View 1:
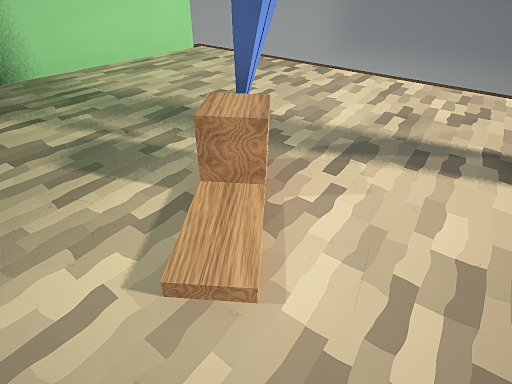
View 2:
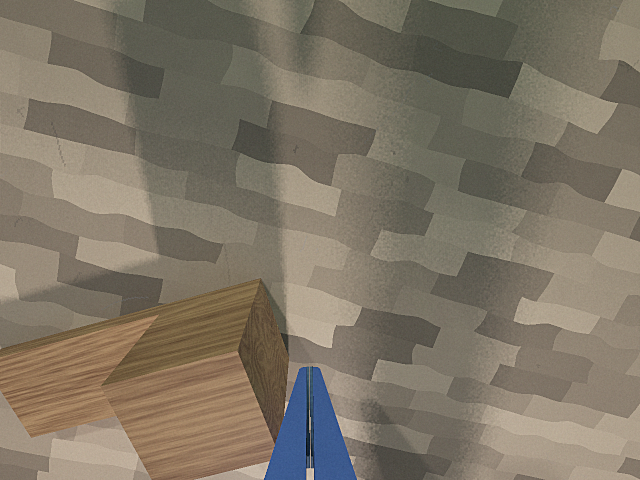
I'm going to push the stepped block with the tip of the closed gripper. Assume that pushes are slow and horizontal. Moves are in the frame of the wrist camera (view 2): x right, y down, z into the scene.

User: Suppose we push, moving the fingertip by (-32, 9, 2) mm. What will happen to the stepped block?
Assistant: It slides along with almost no turn.

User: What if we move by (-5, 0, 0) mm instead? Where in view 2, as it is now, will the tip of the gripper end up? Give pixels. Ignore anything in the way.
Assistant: (296, 371)

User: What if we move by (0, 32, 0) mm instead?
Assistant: (309, 451)
